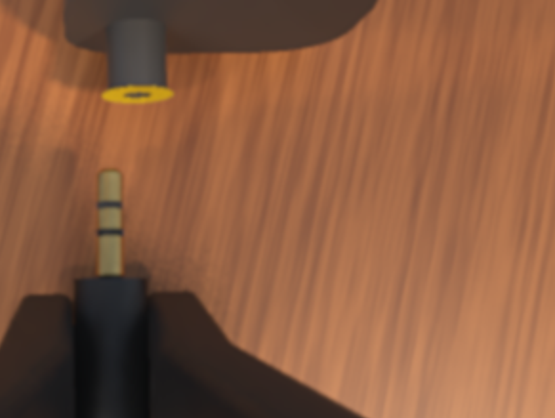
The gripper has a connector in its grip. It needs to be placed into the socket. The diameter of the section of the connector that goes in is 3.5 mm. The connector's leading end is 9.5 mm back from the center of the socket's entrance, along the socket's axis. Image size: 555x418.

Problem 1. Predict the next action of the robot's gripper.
Move the connector 3.9 mm right and 1.5 mm towards the camera. Then guide it straight in.
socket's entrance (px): (137, 94)
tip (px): (109, 170)
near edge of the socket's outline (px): (137, 91)
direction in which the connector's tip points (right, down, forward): [-0.01, -0.98, 0.19]
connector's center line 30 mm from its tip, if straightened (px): (114, 409)
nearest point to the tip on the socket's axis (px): (139, 167)
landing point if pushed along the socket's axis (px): (107, 98)
